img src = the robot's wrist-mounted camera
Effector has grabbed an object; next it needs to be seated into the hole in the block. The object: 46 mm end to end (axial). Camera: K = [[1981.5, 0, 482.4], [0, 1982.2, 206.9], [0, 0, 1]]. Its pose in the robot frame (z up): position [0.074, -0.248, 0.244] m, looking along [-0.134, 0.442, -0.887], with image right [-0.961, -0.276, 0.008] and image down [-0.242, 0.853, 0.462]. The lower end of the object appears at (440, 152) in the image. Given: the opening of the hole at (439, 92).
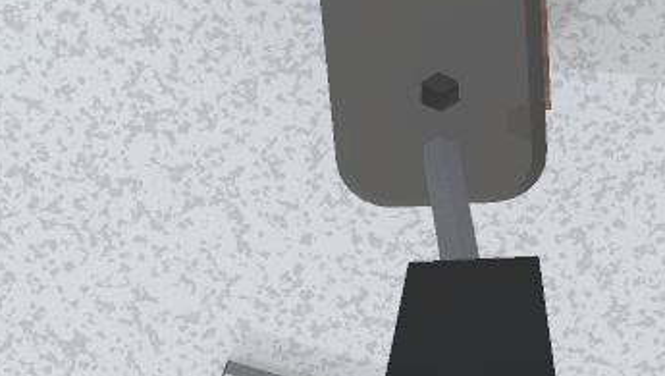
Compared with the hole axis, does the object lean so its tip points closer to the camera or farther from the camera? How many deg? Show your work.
Tip at (440, 152)
20 mm back along its center line: (456, 239)
If it were straight, that would be at (438, 239)
The difference has a component of 0.2 px closer to the camera
At about 8.74 px/mm, that's 0.2 / 8.74 = 0.0 mm
Its tail end leans asin(0.0 / 20) = 0° that way
Answer: 0°
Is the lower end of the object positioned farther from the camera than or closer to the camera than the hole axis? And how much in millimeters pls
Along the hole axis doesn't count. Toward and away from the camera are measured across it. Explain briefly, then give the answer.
Tip at (440, 152), hole at (439, 92)
Gap along the axis ≈ 9.7 mm
Pushed straight in, it lands at (441, 115)
Its miss has a component of 23.2 px farther from the camera
Scale that way ≈ 8.02 px/mm
Offset = 23.2 / 8.02 = 2.9 mm
Answer: Farther, 2.9 mm
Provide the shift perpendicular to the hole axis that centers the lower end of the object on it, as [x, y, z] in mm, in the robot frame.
[1.0, -2.7, 0.0]
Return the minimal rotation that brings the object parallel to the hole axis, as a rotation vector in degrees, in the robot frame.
[-1, 5, 0]
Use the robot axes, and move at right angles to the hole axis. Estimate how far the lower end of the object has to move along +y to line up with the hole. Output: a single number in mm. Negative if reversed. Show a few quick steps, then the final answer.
Move right ≈ -0.3 mm, along [-0.97, -0.24, 0.00]
Move farther from the camera ≈ -2.9 mm, along [-0.24, 0.97, 0.00]
y: -0.3 × -0.24 + -2.9 × 0.97 = -2.7 mm
Answer: -2.7
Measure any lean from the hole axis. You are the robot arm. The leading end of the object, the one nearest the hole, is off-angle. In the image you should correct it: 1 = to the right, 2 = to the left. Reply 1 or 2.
1
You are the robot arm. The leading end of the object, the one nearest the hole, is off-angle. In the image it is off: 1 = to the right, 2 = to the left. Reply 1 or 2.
2
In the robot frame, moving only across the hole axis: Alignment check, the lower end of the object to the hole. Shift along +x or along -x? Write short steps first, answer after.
Move right ≈ -0.3 mm, along [-0.97, -0.24, 0.00]
Move farther from the camera ≈ -2.9 mm, along [-0.24, 0.97, 0.00]
x: -0.3 × -0.97 + -2.9 × -0.24 = 1.0 mm
Answer: +x
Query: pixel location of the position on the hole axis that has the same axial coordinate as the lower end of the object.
(438, 128)
